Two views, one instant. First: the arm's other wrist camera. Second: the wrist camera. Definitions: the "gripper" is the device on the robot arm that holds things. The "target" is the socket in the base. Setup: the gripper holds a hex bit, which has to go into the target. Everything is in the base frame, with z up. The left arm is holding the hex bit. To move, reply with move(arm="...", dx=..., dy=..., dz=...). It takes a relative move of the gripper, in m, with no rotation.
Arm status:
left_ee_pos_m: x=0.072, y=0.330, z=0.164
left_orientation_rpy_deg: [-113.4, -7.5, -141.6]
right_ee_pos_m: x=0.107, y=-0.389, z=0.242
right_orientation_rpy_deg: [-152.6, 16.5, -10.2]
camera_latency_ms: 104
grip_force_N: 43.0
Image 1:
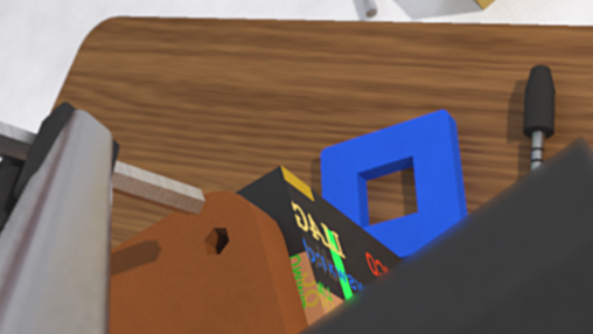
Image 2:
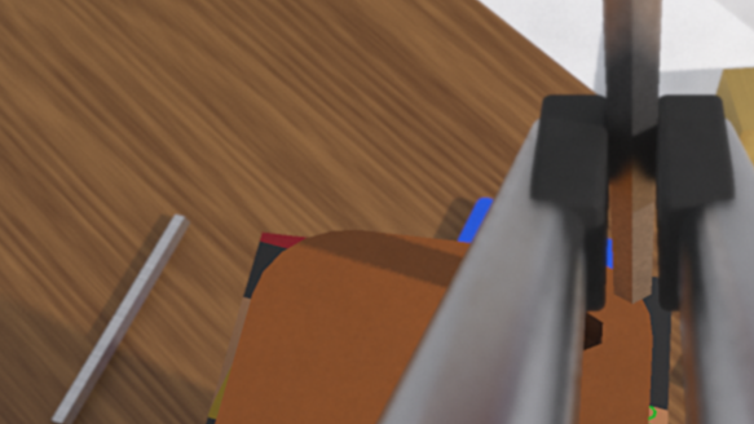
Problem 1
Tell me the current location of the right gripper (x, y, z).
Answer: x=0.107, y=-0.389, z=0.242
